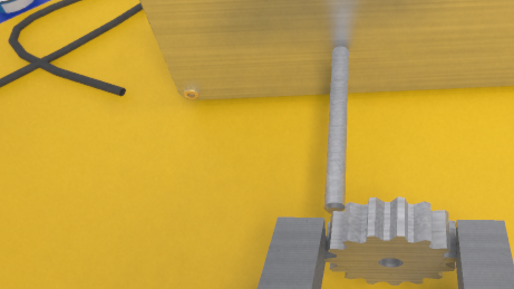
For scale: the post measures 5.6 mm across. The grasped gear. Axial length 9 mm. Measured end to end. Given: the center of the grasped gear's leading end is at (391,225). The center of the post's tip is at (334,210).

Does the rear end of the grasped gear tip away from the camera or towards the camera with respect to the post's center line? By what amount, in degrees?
4 deg away
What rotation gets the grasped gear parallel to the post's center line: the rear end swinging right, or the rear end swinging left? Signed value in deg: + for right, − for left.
4
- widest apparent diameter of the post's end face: 14 px
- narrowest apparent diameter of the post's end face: 7 px
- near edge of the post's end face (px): (334,207)
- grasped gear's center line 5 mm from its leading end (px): (391,245)
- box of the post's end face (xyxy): [327, 207, 341, 214]
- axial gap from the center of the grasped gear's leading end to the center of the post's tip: 5 mm
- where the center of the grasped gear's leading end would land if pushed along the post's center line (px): (390,208)
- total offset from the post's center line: 15 mm
